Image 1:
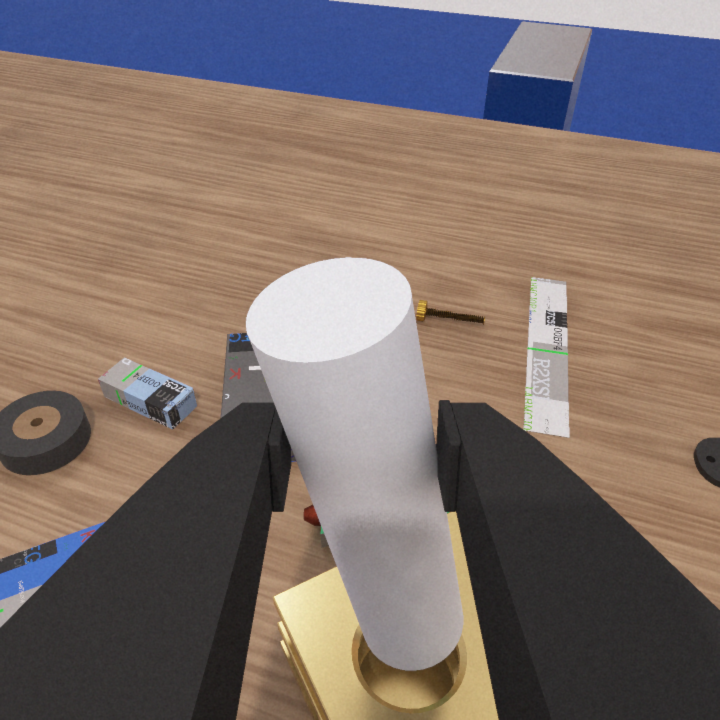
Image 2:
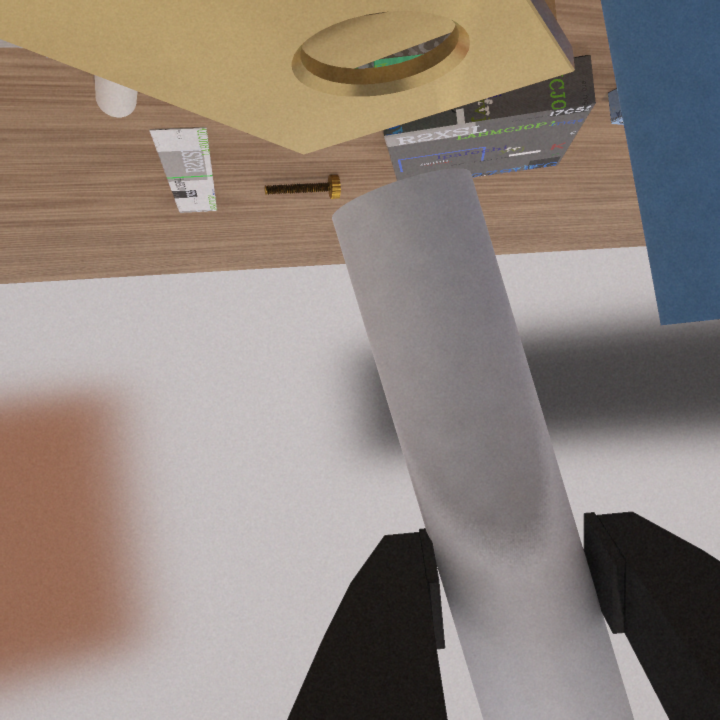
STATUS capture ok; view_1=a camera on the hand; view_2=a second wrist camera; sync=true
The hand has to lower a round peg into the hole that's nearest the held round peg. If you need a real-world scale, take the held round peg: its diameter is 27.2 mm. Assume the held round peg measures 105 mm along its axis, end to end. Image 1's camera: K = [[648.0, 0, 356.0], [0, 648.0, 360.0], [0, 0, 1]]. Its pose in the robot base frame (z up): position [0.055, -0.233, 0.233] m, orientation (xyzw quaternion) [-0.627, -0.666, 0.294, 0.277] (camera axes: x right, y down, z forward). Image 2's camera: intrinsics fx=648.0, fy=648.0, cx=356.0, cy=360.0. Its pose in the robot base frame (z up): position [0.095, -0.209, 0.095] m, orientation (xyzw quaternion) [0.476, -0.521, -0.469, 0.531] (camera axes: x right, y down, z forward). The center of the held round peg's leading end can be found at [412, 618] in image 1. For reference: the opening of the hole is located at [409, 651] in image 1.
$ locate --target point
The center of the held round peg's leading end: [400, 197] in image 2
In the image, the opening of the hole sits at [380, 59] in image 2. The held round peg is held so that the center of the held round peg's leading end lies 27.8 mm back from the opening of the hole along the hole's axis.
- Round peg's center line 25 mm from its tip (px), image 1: [398, 569]
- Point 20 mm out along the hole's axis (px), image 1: [413, 620]
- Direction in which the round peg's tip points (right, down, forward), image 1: [0.18, 0.74, 0.65]
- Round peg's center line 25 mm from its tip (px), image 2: [439, 324]
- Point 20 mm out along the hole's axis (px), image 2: [391, 162]
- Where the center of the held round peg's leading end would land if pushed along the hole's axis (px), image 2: [385, 50]
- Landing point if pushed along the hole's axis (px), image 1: [406, 662]
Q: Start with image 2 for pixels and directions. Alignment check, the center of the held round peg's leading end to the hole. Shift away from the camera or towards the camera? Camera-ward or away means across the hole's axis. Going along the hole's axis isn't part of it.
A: Away
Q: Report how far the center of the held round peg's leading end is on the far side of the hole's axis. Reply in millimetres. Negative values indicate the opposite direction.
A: -3.3
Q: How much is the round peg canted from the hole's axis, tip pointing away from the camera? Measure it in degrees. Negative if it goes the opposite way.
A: -1
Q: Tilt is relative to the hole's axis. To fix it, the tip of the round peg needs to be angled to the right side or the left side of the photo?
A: It needs to be angled to the right side.
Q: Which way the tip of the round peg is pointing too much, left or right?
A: It points too much to the left.
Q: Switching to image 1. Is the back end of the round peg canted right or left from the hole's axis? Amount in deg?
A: 11° left
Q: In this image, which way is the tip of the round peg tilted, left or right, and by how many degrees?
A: Right, 11 degrees
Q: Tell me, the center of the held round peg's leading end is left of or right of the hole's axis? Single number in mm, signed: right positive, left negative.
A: -0.3
